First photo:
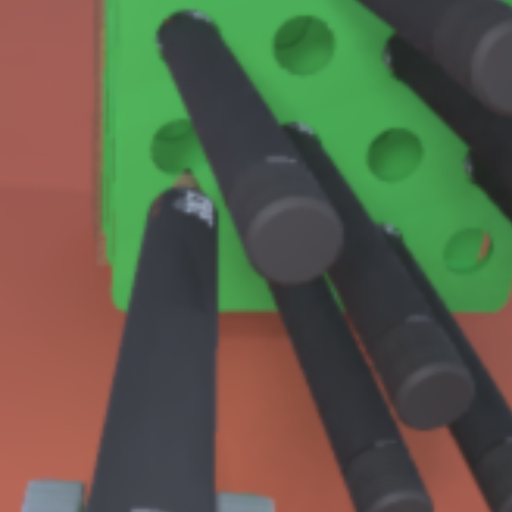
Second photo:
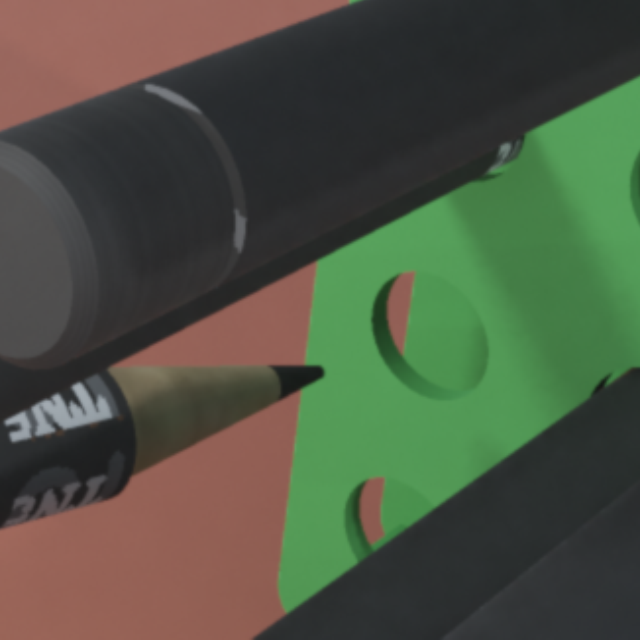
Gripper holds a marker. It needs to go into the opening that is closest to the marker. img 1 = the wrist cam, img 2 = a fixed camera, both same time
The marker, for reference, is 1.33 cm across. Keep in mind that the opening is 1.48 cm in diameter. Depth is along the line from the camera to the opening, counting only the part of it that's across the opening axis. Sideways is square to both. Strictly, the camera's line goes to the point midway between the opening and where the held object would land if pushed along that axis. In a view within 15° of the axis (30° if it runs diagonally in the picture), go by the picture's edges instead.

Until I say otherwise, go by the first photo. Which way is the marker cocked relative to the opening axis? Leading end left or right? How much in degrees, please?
right, 7.5°
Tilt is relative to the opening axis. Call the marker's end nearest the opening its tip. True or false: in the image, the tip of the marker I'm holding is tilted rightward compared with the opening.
True
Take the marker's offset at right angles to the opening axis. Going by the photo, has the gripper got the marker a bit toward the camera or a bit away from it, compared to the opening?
A bit toward the camera, 2.5 mm.
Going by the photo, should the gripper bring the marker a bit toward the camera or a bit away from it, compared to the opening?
A bit away from the camera, 2.5 mm.
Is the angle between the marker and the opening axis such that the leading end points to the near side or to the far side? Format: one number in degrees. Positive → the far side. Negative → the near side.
9.3
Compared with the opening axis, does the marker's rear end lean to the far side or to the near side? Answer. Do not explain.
near side
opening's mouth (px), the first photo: (182, 148)
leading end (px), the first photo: (188, 171)
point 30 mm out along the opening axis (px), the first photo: (202, 203)
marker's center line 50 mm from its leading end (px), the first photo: (178, 261)
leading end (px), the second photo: (320, 371)
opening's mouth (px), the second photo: (428, 336)
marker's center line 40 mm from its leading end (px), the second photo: (4, 449)
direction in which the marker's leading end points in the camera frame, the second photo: [0.81, -0.08, 0.59]
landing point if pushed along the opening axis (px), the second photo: (420, 313)
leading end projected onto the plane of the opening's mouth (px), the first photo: (176, 139)
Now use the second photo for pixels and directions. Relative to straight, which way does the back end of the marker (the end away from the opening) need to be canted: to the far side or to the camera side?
Camera side
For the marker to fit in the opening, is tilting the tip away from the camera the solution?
Yes
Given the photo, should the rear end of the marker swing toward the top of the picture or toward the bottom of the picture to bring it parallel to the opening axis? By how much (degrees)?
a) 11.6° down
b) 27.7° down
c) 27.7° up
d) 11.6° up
a
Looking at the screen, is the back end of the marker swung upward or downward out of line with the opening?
upward
